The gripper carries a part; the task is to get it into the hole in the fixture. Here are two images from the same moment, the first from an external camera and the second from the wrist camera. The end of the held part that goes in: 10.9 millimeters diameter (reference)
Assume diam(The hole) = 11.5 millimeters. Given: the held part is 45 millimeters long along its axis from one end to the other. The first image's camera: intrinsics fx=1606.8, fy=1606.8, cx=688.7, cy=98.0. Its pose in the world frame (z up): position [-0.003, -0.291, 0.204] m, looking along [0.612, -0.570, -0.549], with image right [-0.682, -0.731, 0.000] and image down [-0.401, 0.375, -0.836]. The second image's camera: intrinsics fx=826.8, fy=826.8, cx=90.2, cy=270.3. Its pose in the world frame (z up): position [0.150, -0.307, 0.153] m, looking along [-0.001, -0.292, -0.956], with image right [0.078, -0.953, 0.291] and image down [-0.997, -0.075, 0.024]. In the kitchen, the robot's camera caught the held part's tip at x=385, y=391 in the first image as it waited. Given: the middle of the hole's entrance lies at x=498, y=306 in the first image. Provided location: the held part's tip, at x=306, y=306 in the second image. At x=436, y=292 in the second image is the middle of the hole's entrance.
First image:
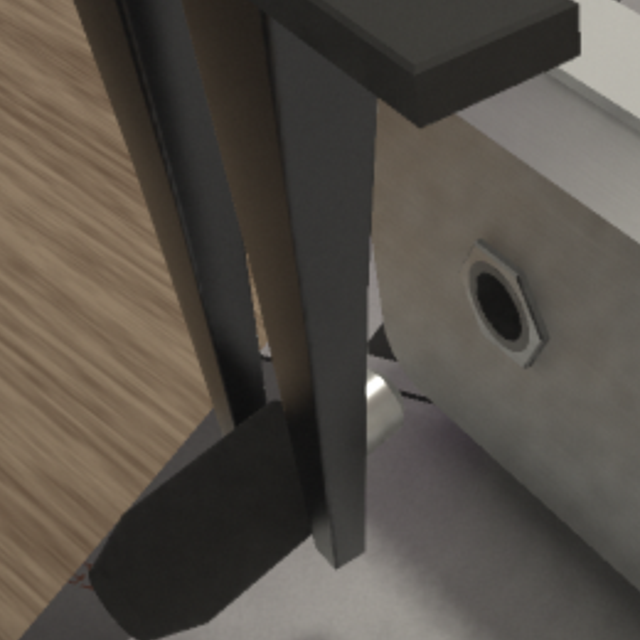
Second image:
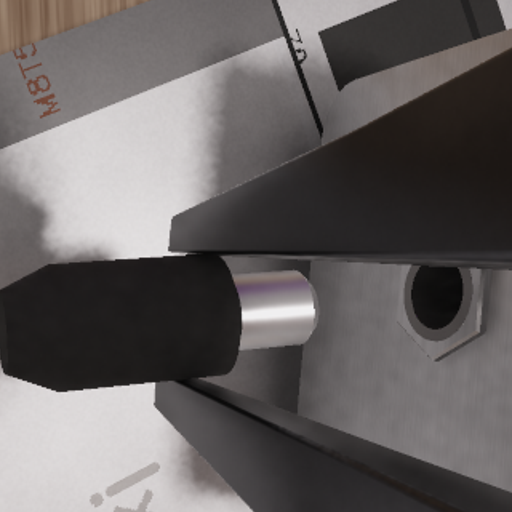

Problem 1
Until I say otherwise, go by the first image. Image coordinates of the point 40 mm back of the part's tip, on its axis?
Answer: x=148, y=582
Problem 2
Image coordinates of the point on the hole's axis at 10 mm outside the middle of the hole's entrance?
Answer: x=443, y=337
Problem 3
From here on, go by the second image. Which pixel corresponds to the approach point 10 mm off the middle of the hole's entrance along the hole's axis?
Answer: x=381, y=287
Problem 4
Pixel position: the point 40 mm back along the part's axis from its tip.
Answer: x=35, y=329
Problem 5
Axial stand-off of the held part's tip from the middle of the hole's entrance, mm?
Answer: 22.6 mm
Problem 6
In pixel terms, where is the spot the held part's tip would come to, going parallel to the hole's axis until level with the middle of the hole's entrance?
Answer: x=434, y=317
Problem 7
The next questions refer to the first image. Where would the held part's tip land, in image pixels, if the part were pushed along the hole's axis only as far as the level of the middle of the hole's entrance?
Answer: x=514, y=319
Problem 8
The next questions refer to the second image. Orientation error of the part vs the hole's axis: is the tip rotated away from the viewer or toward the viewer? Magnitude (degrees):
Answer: toward, 4 degrees
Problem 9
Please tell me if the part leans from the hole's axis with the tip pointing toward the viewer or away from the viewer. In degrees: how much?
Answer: toward, 4 degrees
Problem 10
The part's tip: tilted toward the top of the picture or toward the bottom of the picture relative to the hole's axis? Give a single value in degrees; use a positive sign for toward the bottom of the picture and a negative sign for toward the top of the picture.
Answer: -9
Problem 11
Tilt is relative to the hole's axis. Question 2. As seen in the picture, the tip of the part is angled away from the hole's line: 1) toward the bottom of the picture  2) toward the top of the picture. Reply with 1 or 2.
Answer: 2
